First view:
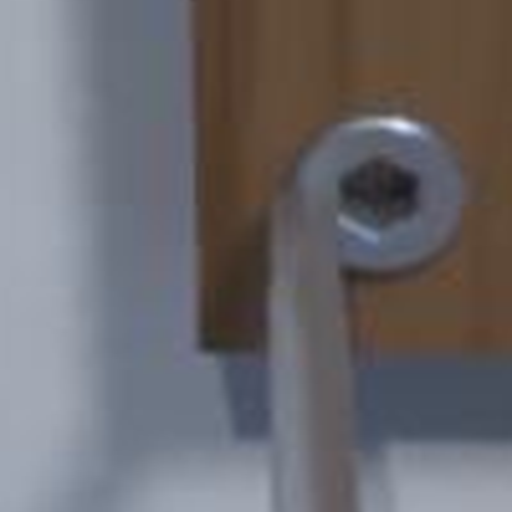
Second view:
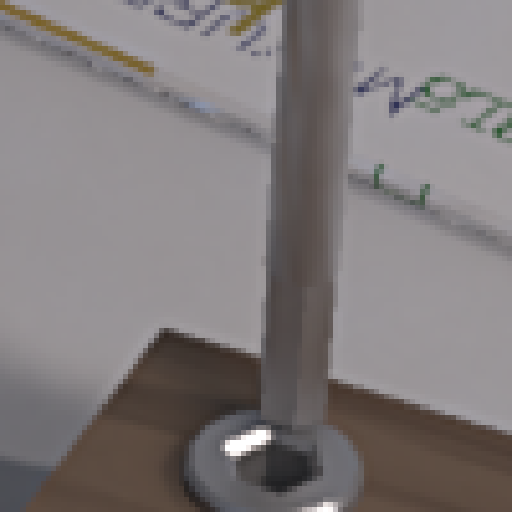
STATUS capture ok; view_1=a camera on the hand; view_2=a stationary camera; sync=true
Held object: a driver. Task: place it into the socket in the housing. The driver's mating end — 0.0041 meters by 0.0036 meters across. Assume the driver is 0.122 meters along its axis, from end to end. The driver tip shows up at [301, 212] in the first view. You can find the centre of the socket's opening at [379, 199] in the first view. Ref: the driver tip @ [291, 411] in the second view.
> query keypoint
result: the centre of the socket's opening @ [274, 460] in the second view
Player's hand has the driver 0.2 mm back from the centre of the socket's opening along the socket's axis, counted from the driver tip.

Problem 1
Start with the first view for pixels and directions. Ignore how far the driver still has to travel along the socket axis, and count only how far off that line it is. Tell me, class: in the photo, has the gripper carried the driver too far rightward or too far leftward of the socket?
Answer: It has carried it too far leftward.

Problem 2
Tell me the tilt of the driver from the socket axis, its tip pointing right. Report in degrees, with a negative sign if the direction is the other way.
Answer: 1
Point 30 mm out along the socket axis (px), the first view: [420, 473]
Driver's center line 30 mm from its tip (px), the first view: [316, 500]
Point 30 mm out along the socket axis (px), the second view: [316, 5]
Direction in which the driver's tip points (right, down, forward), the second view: [0.01, 0.80, 0.61]
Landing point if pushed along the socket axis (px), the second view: [290, 414]
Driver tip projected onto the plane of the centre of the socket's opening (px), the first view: [301, 211]
